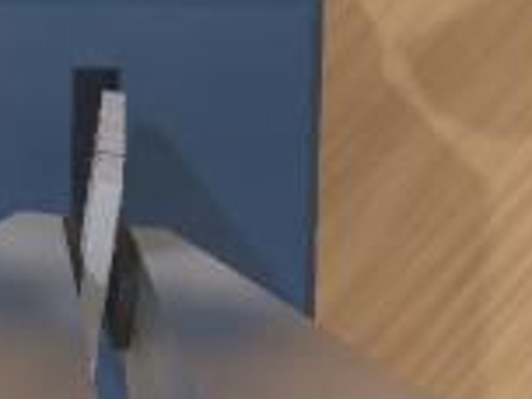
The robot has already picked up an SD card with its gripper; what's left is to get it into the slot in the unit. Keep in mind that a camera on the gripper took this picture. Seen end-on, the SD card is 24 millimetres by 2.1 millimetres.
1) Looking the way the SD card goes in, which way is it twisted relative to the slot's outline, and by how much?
Clockwise, 7.4°
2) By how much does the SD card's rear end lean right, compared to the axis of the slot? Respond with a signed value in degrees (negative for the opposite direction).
-5.1
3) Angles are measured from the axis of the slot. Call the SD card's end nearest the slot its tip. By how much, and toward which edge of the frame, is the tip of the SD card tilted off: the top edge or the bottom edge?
3.4° toward the top edge
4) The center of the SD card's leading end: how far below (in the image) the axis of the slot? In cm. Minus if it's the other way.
0.02
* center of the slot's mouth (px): (95, 201)
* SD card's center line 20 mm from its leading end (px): (91, 280)
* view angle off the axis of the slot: 14.1°
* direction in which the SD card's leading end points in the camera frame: [0.07, -0.19, 0.98]
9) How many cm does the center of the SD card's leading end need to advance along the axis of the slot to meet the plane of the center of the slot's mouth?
Can't tell exactly from nearly end-on: roughly 0.00 to 1.20 cm. A side view would settle it.
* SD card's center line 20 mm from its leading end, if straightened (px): (112, 266)
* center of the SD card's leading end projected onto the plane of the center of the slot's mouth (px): (94, 203)
